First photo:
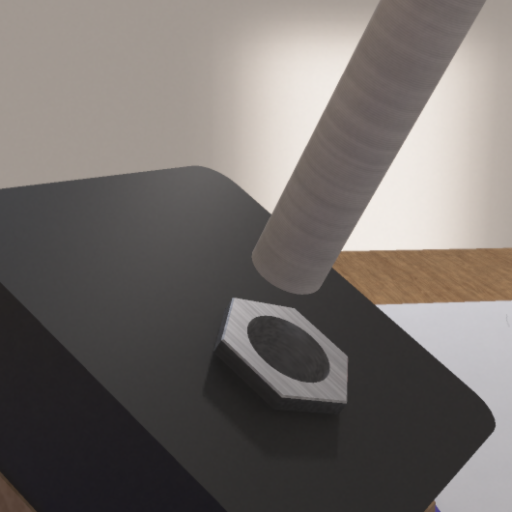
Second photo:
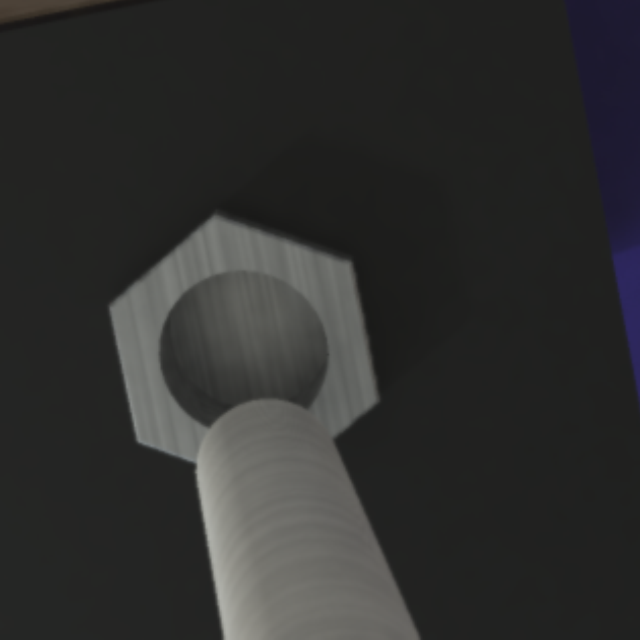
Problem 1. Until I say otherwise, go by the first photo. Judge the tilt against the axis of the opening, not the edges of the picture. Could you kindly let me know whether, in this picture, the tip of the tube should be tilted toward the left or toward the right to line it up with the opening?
The tip should be tilted toward the left.

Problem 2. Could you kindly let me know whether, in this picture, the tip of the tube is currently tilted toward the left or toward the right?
The tip is tilted toward the right.

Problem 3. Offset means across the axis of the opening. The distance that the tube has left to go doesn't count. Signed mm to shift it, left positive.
-10.5 mm

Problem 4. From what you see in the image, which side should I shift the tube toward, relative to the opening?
The right

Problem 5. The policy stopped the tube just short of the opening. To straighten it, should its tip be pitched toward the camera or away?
Its tip should be pitched toward the camera.

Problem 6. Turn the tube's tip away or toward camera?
toward

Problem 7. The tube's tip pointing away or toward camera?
away

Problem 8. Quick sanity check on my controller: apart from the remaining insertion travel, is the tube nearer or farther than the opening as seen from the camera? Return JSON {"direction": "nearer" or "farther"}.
{"direction": "farther"}

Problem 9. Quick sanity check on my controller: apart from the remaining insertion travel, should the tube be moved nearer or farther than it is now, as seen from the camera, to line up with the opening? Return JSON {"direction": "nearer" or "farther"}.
{"direction": "nearer"}

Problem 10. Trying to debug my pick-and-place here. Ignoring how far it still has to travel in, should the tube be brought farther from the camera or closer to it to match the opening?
Closer
